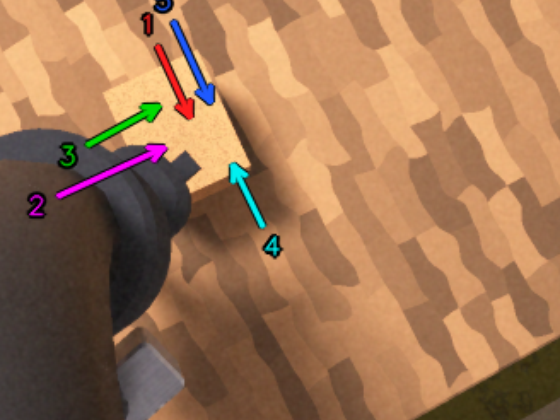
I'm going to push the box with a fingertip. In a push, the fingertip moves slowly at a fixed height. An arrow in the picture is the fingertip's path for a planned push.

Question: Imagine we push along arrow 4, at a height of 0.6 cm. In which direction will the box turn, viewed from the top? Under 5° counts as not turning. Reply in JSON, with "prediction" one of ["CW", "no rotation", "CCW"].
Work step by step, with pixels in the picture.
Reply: The push goes from [262, 225] to [233, 165].
In the picture, it goes mostly up.
The center of mass is at [180, 138]. Projected to the push's height, it's at [184, 145].
The push's line passes right of the center of mass.
Pushing up, right of the center of mass, turns it counterclockwise.
Answer: {"prediction": "CCW"}
